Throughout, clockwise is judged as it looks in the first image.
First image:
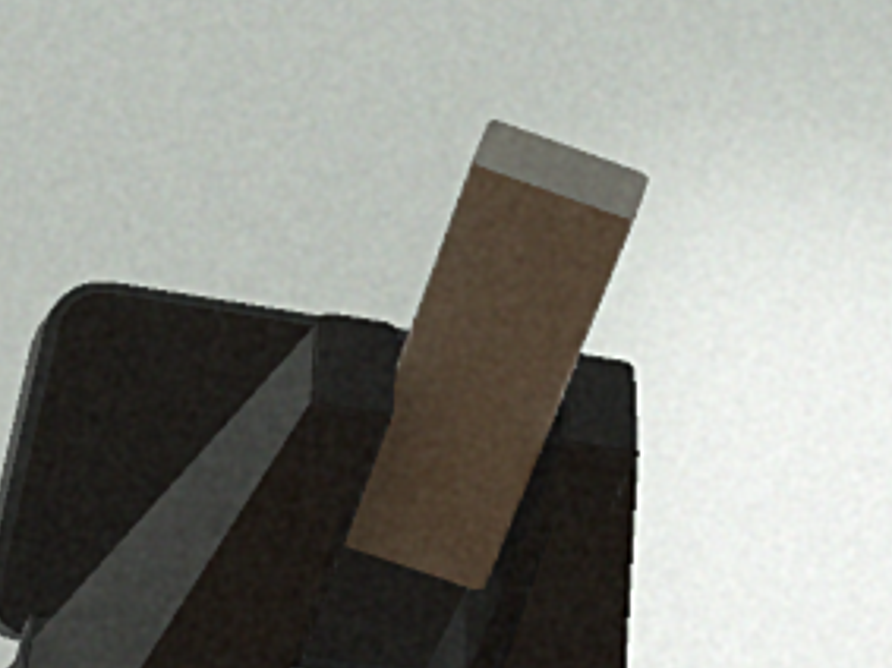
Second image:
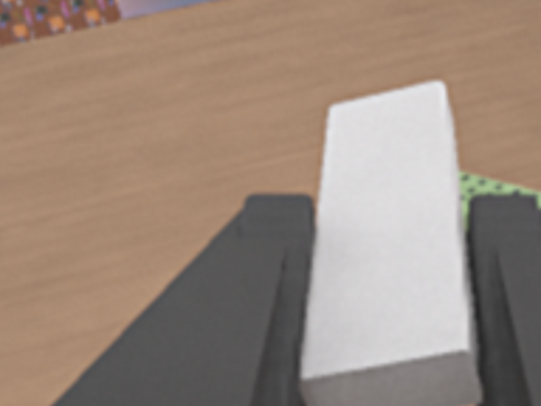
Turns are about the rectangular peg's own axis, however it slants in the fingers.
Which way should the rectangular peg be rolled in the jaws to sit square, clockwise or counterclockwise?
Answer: counterclockwise
